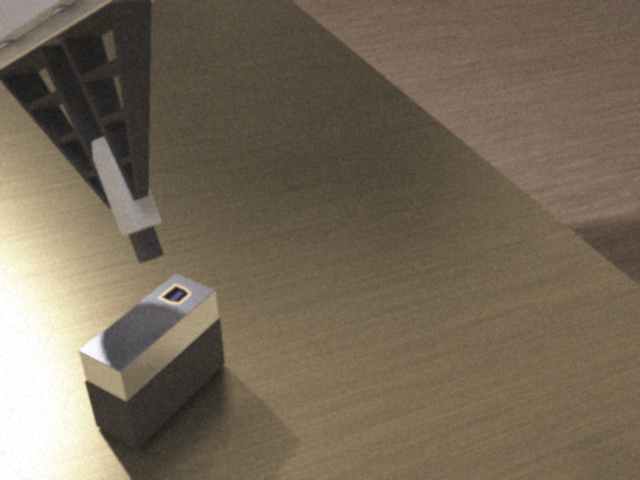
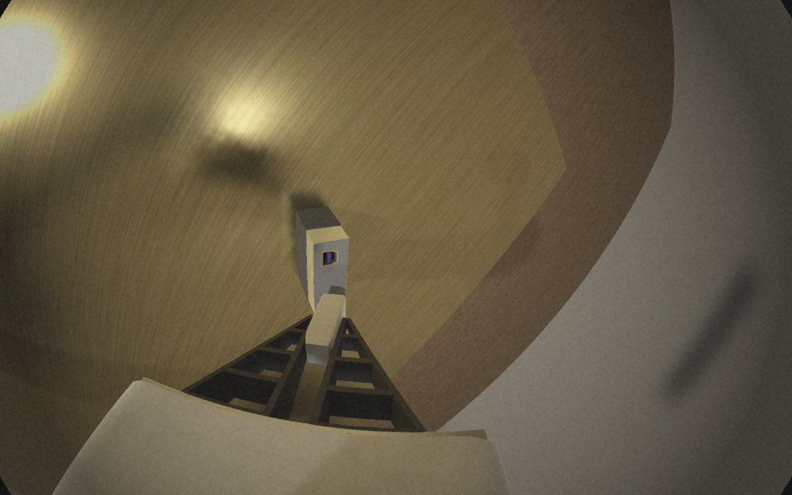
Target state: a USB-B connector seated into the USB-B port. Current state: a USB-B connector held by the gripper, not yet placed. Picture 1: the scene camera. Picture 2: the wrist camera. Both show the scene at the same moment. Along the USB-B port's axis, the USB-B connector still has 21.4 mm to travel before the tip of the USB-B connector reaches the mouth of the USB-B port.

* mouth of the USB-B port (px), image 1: [176, 294]
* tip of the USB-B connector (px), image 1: [152, 258]
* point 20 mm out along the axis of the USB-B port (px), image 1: [170, 254]
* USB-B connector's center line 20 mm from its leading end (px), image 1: [134, 208]
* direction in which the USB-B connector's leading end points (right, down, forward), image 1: [0.31, 0.94, 0.13]
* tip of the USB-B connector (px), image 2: [338, 292]
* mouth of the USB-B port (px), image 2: [329, 258]
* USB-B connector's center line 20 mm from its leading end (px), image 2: [331, 313]
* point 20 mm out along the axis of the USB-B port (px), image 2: [342, 280]
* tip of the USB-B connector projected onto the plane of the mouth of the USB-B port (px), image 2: [325, 268]
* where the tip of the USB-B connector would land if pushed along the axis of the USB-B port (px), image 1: [160, 302]
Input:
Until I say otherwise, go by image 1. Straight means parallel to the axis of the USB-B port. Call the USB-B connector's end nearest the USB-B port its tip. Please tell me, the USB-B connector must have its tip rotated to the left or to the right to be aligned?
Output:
To the left.
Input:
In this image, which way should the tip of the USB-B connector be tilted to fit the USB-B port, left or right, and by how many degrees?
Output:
Left, 11.0 degrees
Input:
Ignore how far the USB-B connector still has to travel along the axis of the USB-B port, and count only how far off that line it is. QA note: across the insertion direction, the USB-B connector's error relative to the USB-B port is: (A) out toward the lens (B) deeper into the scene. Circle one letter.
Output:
A
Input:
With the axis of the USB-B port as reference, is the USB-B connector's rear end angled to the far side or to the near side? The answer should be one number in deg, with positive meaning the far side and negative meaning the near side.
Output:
31.6
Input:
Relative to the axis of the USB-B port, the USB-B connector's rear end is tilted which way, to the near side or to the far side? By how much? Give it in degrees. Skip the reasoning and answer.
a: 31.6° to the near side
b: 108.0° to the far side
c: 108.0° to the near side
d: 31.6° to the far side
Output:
d
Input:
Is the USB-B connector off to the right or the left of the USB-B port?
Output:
It's off to the left.
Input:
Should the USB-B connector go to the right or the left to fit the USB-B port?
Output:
It should go to the right.
